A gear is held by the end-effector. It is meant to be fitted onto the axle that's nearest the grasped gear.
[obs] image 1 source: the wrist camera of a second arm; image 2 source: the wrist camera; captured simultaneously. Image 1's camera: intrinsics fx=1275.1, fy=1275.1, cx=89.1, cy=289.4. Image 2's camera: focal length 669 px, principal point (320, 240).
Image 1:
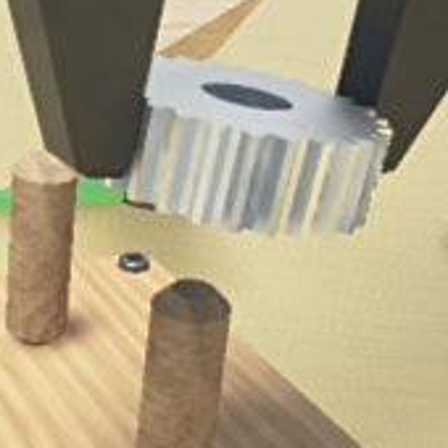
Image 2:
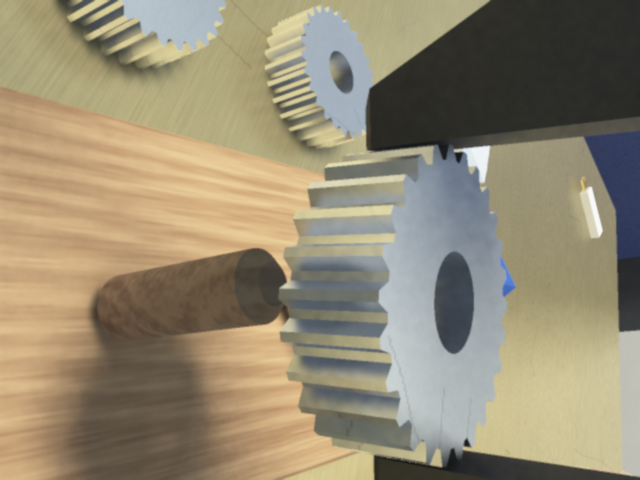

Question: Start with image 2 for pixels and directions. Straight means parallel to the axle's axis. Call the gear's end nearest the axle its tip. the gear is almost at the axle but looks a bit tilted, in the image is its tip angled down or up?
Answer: its tip is angled up.
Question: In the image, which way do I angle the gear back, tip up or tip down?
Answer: Tip down
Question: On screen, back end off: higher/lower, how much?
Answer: Lower, 8°
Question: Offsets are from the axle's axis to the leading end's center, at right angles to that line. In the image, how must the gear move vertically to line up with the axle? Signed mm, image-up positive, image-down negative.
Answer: +3.3 mm
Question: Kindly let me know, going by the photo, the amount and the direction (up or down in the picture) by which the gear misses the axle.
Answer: Down, 3.3 mm
